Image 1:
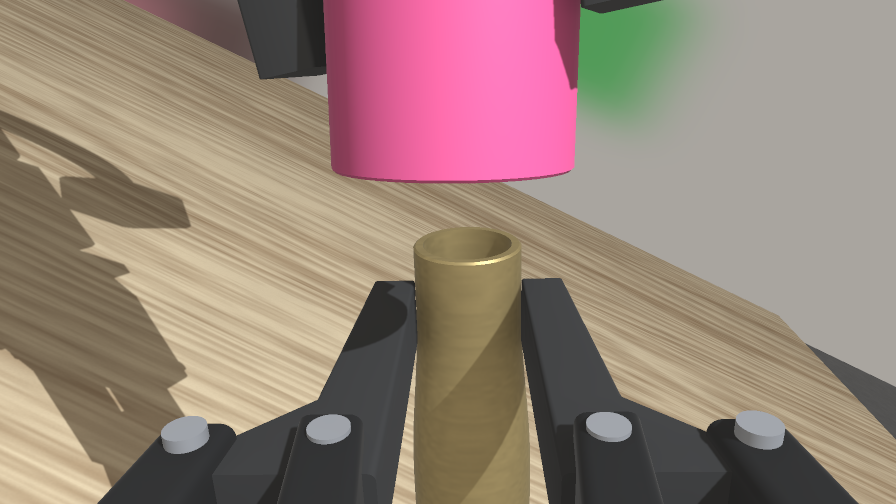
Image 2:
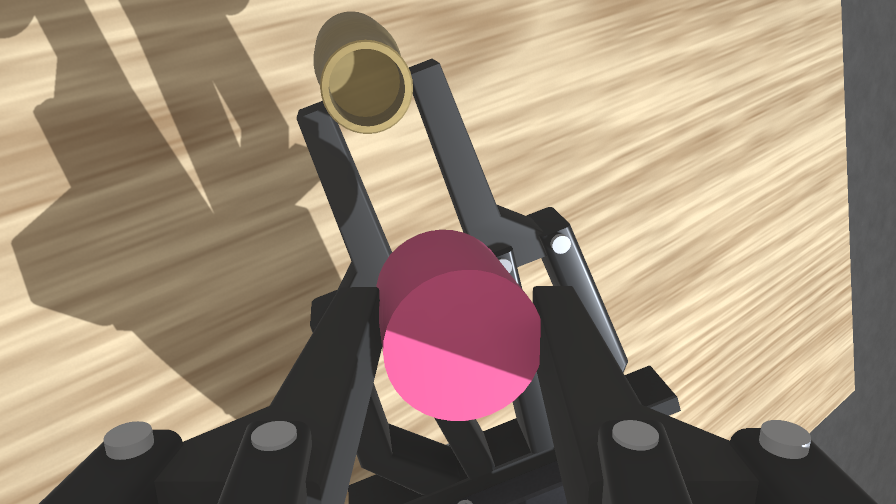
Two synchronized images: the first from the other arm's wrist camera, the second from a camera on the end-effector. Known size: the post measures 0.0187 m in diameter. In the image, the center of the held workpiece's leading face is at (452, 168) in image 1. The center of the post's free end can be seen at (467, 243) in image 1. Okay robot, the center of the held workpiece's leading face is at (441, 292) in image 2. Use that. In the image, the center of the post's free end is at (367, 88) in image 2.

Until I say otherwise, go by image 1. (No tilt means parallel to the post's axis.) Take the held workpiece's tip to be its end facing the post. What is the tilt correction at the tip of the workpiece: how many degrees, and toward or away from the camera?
7° away from the camera
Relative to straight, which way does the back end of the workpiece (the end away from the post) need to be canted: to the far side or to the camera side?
Camera side
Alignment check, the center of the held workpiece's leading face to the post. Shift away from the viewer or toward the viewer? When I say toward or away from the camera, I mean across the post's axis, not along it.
Away
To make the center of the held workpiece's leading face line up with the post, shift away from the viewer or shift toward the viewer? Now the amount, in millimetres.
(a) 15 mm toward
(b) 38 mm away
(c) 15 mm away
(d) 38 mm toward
b
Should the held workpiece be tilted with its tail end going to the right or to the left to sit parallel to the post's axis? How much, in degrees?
Left, 1°
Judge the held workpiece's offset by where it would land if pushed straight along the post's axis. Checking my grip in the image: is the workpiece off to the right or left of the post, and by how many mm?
Left, 2 mm
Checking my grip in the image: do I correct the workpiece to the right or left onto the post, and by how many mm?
Right, 2 mm
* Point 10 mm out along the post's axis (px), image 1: (466, 187)
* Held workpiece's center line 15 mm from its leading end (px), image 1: (451, 18)
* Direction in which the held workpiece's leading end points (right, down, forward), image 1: [0.01, 0.97, 0.24]
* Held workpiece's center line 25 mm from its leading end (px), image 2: (462, 343)
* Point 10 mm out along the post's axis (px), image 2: (370, 96)
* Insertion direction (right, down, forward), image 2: [-0.17, -0.38, 0.91]
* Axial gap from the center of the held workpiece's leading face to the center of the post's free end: 22 mm
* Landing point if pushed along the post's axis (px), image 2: (425, 249)
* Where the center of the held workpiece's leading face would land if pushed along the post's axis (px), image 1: (457, 352)
